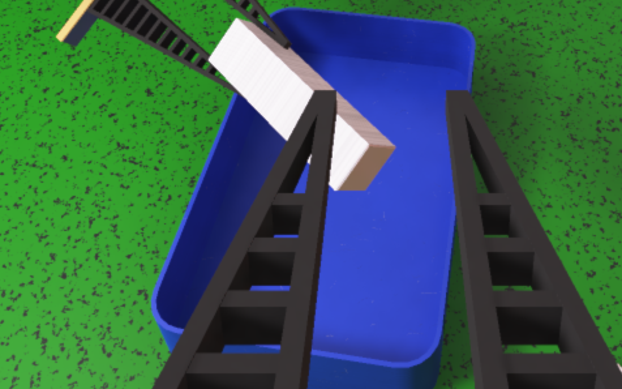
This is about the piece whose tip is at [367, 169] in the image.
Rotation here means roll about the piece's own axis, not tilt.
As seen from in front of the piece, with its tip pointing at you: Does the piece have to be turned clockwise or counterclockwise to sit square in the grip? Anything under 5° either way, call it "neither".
Clockwise
